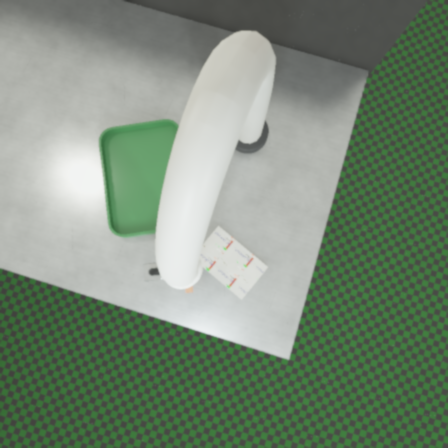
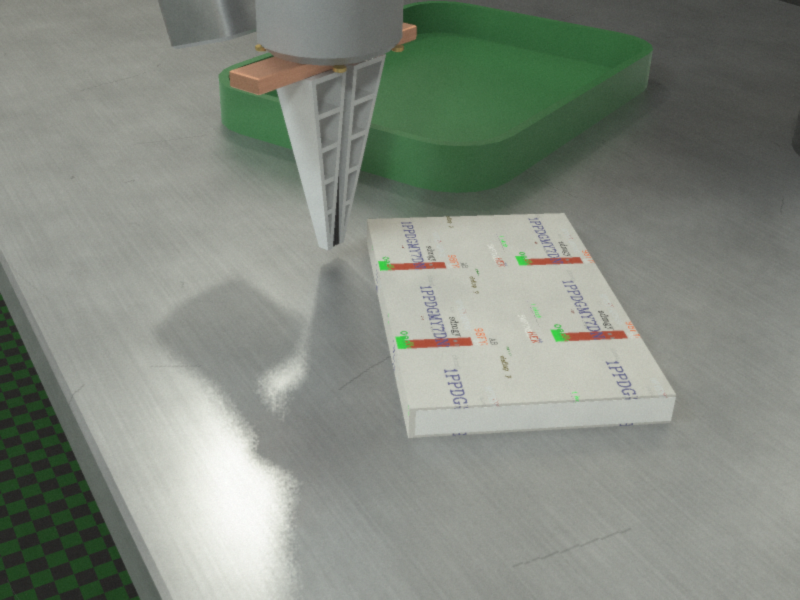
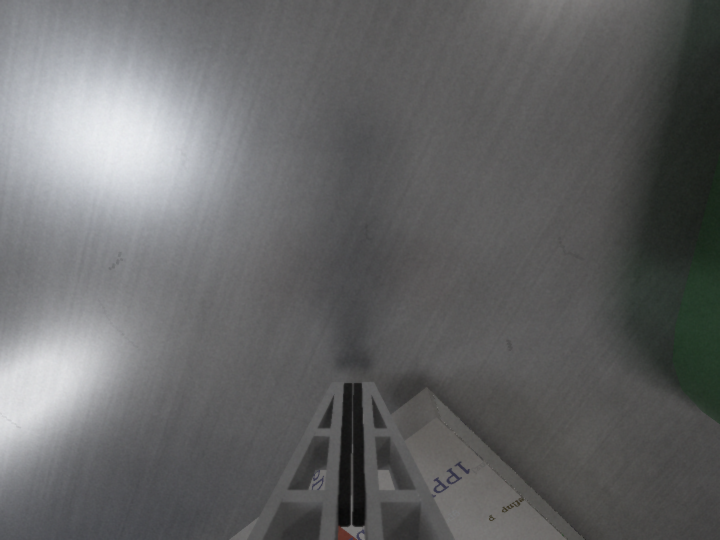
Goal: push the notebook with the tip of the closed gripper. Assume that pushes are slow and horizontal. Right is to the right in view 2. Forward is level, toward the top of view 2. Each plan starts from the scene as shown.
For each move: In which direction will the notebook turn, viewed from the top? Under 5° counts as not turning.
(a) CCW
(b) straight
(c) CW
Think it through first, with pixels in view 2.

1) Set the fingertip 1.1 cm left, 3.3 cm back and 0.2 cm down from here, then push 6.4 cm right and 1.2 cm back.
Center of mass: [498, 307]
Path: [299, 286] to [464, 306]
The line of the push goes through the center of mass.
That leaves almost no lever to turn it.
Answer: b

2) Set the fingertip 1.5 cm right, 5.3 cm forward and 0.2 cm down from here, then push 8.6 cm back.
Center of mass: [498, 307]
Path: [370, 195] to [363, 287]
Looking along the push, its line passes 5.1 cm right of the center of mass.
Pushing on the right turns it counterclockwise.
Answer: a

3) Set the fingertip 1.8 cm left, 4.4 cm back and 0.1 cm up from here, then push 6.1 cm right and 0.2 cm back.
Center of mass: [498, 307]
Path: [276, 294] to [437, 301]
Looking along the push, its line passes 0.1 cm left of the center of mass.
That leaves almost no lever to turn it.
Answer: b

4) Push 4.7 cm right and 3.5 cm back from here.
Center of mass: [498, 307]
Path: [331, 244] to [448, 289]
Looking along the push, its line passes 0.1 cm right of the center of mass.
The fingertip meets that side 44° from head-on, so it slides along it, and the force ends up left of the center of mass.
That turns it clockwise.
Answer: c

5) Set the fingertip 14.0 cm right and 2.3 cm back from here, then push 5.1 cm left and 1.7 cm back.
Center of mass: [498, 307]
Path: [678, 280] to [556, 299]
Looking along the push, its line passes 0.1 cm left of the center of mass.
That leaves almost no lever to turn it.
Answer: b
